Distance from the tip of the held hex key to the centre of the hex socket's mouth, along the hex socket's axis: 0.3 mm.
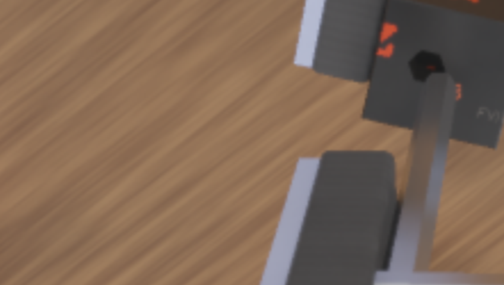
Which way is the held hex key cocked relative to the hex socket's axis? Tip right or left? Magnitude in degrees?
1 degree right

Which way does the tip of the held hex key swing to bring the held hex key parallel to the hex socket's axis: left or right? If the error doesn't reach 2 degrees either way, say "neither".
neither

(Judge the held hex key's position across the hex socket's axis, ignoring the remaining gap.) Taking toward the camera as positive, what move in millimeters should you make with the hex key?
3.2 mm

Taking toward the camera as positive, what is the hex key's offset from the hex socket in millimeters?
-3.2 mm

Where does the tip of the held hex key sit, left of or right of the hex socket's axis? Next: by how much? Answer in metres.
0.0028 m right

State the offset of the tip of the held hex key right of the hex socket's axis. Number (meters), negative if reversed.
0.0028

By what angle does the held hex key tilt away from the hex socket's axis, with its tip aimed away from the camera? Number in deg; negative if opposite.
2

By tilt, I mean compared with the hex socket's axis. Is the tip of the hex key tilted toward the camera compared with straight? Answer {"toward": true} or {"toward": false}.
{"toward": false}

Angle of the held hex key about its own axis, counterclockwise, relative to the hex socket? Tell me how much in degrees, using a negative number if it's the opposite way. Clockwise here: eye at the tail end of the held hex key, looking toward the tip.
14
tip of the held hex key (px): (440, 86)
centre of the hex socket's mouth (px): (426, 67)
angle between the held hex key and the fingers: 4 degrees
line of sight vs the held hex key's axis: 22 degrees
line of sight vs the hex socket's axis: 24 degrees
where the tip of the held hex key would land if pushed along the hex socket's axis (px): (440, 85)
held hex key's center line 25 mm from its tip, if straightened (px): (432, 150)
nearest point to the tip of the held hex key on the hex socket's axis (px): (426, 67)
